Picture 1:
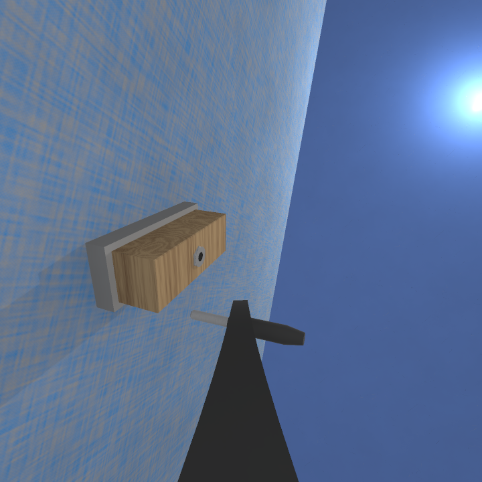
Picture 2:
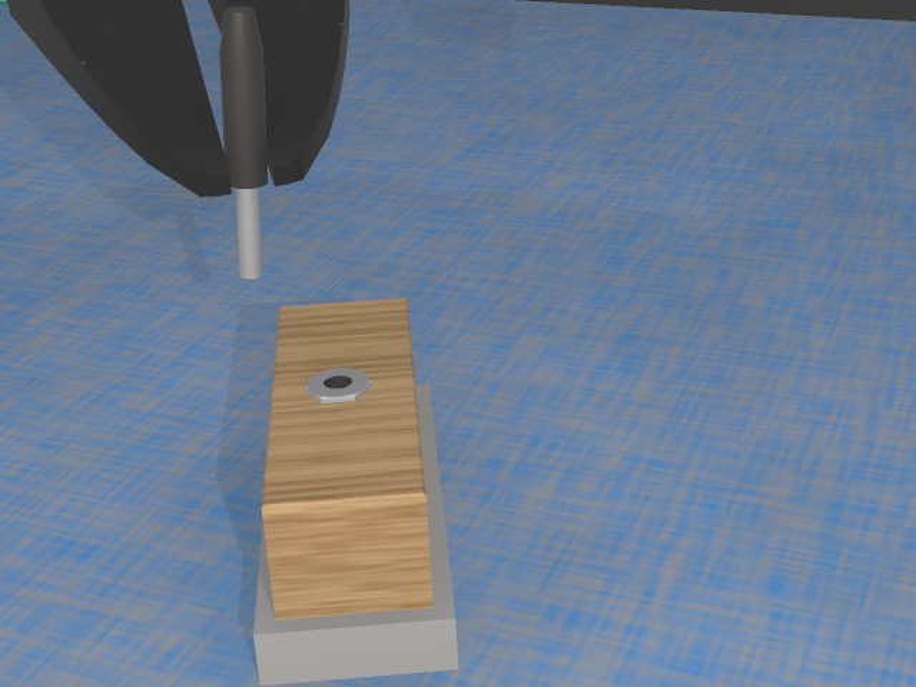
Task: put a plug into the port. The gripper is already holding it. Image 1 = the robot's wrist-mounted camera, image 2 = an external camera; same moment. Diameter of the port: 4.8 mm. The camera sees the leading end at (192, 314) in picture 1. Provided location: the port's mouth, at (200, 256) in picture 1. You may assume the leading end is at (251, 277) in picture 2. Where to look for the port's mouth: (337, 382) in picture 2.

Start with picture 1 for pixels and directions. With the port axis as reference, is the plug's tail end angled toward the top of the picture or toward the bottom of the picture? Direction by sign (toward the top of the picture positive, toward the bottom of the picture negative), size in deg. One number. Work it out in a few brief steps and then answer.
Leading end at (192, 314)
30 mm back along its center line: (258, 328)
If it were straight, that would be at (258, 332)
The difference has a component of 3.7 px toward the top of the picture
At about 2.62 px/mm, that's 3.7 / 2.62 = 1.4 mm
Its tail end leans asin(1.4 / 30) = 3° that way, so its leading end points toward the bottom of the picture
Answer: 3
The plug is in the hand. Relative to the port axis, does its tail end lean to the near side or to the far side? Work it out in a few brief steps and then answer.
If it were straight, the plug would be seen about 66° from end-on
It's seen about 62° from end-on
Its tail end leans 66 - 62 = 4° to the near side, so its leading end points to the far side
Answer: Near side
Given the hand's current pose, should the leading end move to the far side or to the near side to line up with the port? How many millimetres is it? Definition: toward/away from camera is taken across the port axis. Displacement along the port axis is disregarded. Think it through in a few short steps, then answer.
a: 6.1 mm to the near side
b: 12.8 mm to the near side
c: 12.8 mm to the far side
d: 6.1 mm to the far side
Picture 1: leading end at (192, 314), port at (200, 256)
Picture 2: leading end at (251, 277), port at (337, 382)
Let g be the gap along the axis, d the offset away from picture 1's camera, and s the offset downward in picture 1
s ≈ 26.3 mm
In picture 1 it looks 1.5 mm out along the axis: 0.9 g + 0.43 d - 0.04 s = 1.5
In picture 2 it looks 20.0 mm out along the axis: 0.88 g - 0.37 d + 0.28 s = 20.0
Solving: g = 9.0 mm, d = -12.8 mm
Answer: c
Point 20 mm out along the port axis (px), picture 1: (237, 264)
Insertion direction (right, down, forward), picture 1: [-0.94, -0.16, 0.32]
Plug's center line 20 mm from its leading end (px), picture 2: (246, 171)
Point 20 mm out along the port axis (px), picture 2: (327, 272)
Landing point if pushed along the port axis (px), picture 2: (256, 323)
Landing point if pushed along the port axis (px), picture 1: (174, 309)
